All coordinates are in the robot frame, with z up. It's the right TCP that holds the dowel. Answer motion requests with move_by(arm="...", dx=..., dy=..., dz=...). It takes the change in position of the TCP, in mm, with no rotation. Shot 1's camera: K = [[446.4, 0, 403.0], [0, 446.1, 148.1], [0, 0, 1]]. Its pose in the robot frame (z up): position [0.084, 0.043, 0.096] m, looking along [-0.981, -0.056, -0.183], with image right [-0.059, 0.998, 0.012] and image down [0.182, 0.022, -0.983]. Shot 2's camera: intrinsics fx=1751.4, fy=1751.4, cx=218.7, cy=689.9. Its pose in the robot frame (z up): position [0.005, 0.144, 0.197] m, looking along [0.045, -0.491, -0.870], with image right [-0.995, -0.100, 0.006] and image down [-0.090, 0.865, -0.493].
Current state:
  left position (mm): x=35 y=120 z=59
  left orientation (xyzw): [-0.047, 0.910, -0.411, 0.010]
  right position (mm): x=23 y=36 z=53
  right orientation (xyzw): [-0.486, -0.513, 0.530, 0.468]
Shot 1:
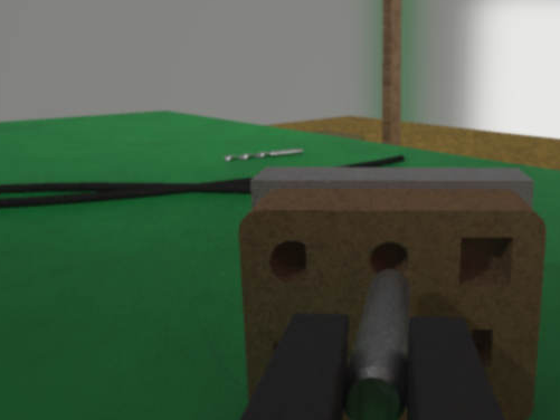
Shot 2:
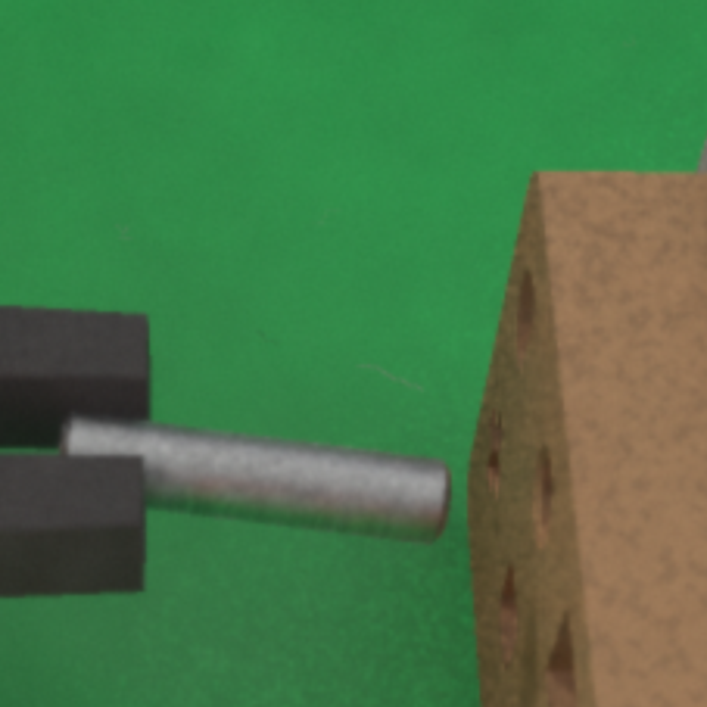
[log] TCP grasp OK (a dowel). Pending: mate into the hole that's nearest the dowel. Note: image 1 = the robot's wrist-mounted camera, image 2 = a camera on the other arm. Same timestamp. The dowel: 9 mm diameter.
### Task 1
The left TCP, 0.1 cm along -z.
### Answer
move_by(arm="left", dx=0, dy=0, dz=-1)
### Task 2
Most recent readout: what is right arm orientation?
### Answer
[-0.486, -0.513, 0.530, 0.468]
